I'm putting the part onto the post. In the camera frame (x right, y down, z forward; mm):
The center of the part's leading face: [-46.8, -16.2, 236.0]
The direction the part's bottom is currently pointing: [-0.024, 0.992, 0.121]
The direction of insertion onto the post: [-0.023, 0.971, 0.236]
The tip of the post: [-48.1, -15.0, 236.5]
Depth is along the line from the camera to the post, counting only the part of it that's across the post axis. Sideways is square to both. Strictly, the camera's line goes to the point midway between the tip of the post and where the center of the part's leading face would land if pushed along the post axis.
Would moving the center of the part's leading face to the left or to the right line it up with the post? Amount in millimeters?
1.2 mm left

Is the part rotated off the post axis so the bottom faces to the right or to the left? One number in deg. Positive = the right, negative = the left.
-1

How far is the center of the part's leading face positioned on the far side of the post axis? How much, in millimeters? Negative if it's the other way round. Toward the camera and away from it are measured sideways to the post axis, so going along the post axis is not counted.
-0.4

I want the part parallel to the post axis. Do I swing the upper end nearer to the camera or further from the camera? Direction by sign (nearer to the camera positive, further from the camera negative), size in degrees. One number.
+7
